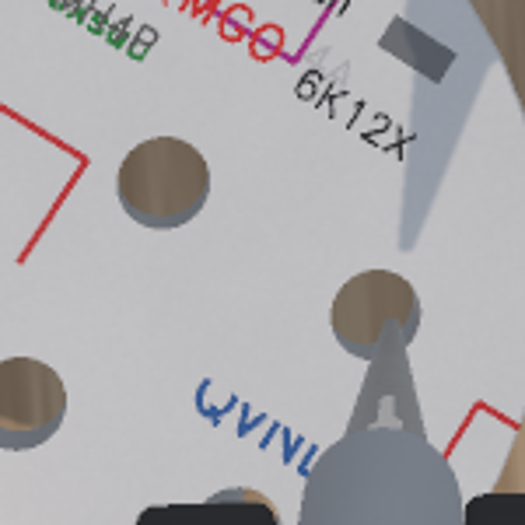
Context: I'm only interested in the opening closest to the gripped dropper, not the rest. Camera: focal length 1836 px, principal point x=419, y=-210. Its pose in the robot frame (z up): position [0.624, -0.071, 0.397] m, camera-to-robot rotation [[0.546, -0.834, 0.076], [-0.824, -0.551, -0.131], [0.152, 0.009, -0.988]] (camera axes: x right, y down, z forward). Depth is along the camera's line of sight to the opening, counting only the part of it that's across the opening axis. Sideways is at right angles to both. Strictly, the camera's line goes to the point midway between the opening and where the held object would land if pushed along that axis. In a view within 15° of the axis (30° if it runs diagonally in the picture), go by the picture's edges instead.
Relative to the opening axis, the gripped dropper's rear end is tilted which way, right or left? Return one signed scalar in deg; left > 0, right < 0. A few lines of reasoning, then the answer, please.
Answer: Tip at x=391, y=326
30 mm back along its center line: x=385, y=436
If it were straight, that would be at x=440, y=432
The difference has a component of 51.7 px left
At about 11.98 px/mm, that's 51.7 / 11.98 = 4.3 mm
Its rear end leans asin(4.3 / 30) = 8° that way, so its tip points right
Answer: 8
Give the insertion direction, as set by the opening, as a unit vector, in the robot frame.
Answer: [0.00, 0.00, -1.00]
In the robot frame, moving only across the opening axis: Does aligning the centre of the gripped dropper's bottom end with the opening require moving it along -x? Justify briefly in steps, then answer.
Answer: Move right ≈ -1.0 mm, along [0.84, -0.54, 0.00]
Move to the far side ≈ 1.6 mm, along [-0.54, -0.84, 0.00]
x: -1.0 × 0.84 + 1.6 × -0.54 = -1.7 mm
Answer: Yes
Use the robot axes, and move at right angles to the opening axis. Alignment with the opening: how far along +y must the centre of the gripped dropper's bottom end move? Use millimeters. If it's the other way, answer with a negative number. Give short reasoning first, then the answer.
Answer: Move right ≈ -1.0 mm, along [0.84, -0.54, 0.00]
Move to the far side ≈ 1.6 mm, along [-0.54, -0.84, 0.00]
y: -1.0 × -0.54 + 1.6 × -0.84 = -0.8 mm
Answer: -0.8
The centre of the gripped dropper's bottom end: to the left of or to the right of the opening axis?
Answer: Right
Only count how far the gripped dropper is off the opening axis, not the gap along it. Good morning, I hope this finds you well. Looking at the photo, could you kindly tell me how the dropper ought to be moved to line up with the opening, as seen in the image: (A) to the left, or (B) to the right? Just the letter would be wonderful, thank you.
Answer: A
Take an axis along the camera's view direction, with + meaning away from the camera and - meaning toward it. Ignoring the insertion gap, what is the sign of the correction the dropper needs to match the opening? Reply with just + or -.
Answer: +
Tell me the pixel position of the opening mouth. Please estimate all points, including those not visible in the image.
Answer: x=376, y=315
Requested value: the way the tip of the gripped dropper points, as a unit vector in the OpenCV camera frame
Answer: [0.00, -0.02, 1.00]
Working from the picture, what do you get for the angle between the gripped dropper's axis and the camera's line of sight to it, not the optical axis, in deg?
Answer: 17 degrees
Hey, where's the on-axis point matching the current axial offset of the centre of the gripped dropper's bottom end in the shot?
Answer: x=389, y=345
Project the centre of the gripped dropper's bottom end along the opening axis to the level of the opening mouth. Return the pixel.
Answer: x=378, y=297
